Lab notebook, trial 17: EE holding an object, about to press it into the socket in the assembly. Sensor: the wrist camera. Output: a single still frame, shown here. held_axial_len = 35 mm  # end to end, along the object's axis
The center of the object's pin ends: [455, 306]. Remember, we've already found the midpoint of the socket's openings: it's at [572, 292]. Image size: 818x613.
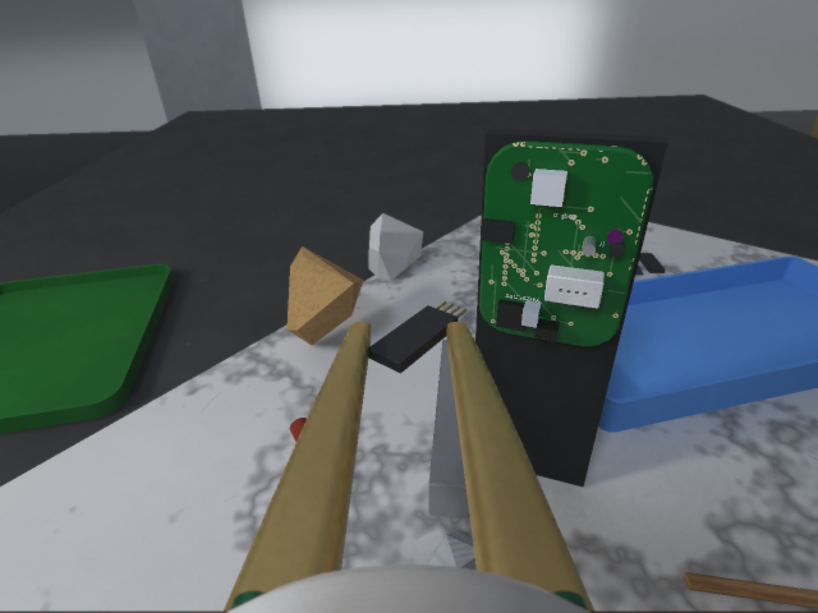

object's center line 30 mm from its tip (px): [394, 352]

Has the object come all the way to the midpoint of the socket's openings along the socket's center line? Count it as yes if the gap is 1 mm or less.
no
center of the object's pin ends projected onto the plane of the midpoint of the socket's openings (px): [472, 273]

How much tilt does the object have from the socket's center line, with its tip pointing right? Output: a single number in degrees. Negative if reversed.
18
